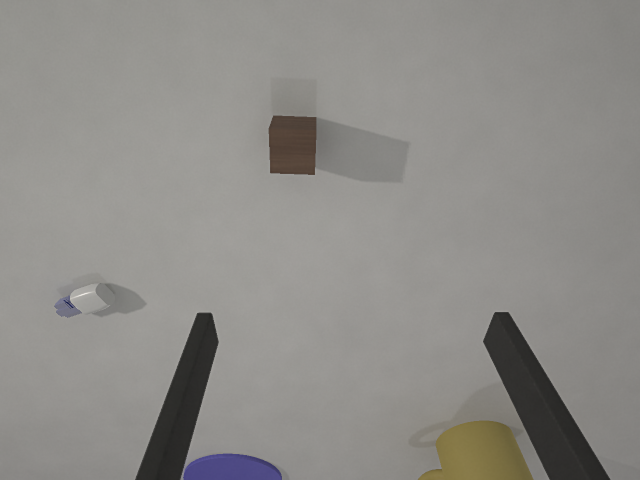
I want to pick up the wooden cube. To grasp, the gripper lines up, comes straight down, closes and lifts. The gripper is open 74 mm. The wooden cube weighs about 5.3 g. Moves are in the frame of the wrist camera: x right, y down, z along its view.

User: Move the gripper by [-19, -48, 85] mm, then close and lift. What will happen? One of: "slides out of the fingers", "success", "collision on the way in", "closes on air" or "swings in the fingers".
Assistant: closes on air
